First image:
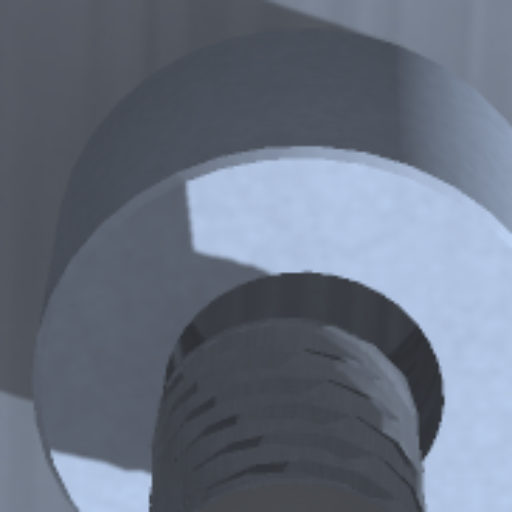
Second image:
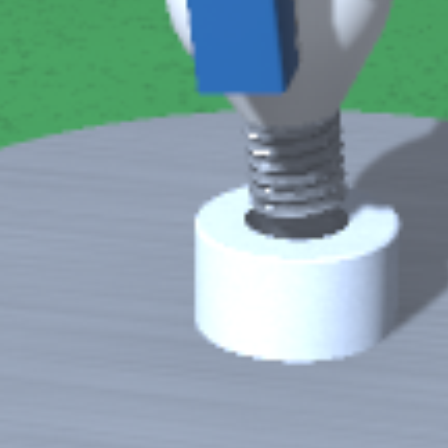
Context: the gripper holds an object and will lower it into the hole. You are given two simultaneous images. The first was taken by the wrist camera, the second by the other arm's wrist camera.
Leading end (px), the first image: (284, 420)
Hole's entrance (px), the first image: (303, 397)
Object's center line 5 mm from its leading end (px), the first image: (287, 492)
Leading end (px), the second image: (298, 200)
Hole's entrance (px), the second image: (297, 219)
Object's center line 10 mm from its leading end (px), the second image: (291, 123)
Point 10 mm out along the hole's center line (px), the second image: (298, 140)
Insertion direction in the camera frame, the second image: [0.03, 0.89, 0.46]
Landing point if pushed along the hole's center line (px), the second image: (298, 216)
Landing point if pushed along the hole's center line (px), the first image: (285, 396)

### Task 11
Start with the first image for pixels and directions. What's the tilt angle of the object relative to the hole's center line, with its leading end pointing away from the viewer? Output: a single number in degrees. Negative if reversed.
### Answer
-5

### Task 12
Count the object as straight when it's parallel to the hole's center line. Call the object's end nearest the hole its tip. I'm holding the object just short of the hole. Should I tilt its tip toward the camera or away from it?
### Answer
Away from the camera.

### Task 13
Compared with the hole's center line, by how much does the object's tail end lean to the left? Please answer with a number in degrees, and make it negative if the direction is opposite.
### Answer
-2

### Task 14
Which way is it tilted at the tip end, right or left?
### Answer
left
